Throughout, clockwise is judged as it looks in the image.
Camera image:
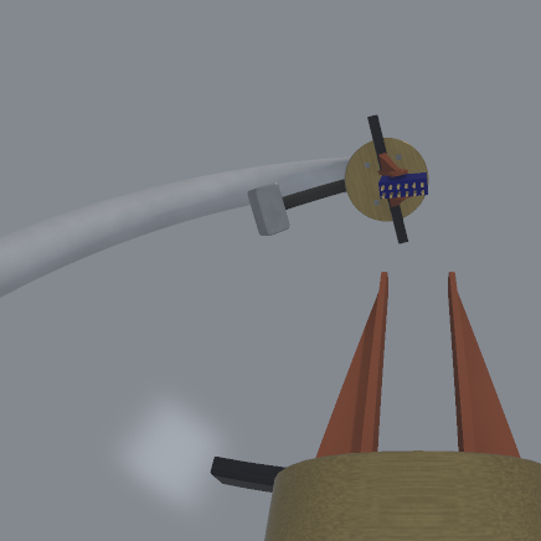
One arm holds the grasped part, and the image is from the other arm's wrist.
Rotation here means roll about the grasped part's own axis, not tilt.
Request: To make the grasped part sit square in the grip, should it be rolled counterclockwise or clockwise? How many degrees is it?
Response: Counterclockwise, 8 degrees
